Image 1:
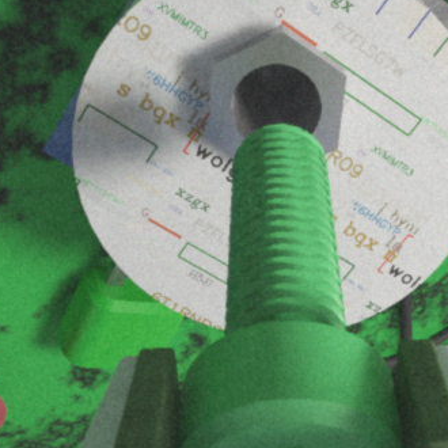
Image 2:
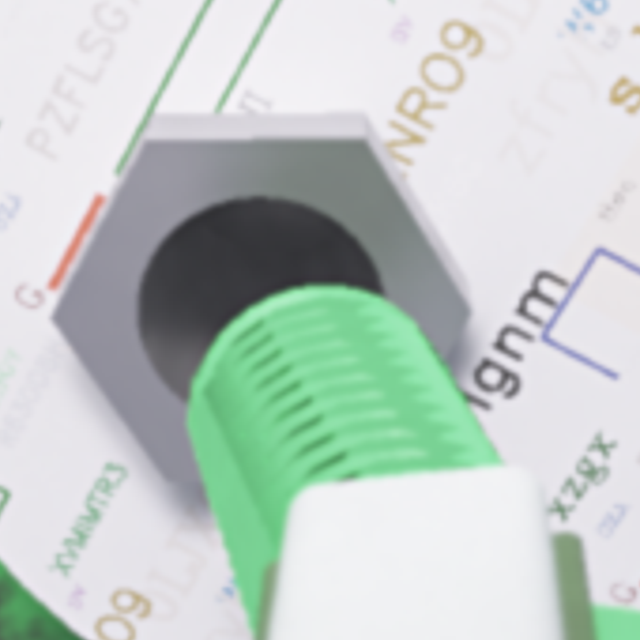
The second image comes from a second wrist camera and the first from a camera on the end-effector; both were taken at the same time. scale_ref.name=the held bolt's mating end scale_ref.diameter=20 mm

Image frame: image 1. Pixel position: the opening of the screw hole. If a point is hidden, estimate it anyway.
(276, 108)
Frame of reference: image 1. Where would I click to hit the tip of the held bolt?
(279, 163)
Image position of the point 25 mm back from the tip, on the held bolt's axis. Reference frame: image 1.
(282, 236)
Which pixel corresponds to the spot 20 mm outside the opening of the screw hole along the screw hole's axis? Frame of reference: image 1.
(277, 139)
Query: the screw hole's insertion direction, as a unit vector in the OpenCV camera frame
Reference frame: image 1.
[-0.02, -0.48, 0.88]
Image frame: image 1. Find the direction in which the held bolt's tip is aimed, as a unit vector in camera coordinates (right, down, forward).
[-0.02, -0.63, 0.78]
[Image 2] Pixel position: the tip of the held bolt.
(318, 405)
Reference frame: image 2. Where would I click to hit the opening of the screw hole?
(262, 315)
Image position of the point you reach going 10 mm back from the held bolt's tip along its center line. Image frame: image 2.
(342, 458)
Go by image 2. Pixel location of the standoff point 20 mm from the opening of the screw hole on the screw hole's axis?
(254, 413)
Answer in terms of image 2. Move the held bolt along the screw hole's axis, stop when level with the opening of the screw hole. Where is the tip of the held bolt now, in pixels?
(319, 304)
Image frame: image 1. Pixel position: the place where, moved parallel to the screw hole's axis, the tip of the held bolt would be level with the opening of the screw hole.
(278, 128)
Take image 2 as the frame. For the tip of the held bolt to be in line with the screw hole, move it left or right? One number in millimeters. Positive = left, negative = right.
4.8
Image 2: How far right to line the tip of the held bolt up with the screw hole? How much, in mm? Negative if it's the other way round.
-4.8
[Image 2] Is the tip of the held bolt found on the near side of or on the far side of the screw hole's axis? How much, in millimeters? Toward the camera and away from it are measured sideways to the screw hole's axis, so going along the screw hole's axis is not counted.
near side, 1.3 mm
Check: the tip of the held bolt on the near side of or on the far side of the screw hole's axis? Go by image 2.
near side
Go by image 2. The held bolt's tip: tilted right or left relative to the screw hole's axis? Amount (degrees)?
left, 10°
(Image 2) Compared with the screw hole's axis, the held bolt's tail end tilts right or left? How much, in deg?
right, 10°
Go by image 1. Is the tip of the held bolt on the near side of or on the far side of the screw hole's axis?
far side
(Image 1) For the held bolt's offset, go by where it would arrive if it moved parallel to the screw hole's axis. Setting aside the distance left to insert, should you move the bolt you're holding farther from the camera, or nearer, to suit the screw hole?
Nearer
